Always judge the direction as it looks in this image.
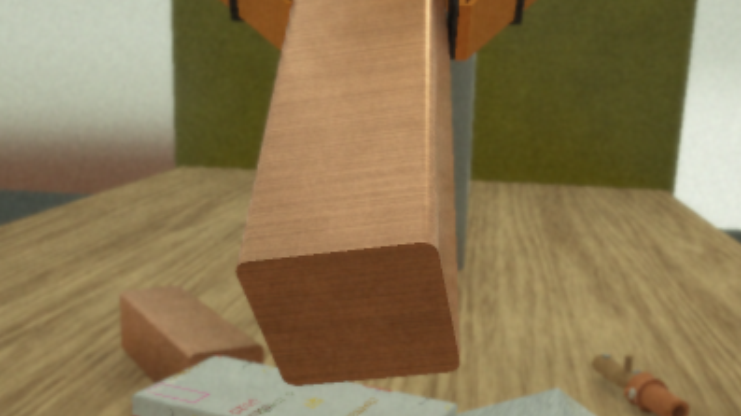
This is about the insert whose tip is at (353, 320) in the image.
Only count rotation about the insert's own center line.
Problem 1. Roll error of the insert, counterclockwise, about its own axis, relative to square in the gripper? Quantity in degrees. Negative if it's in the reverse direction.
12
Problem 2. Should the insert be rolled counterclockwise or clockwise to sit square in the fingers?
Clockwise
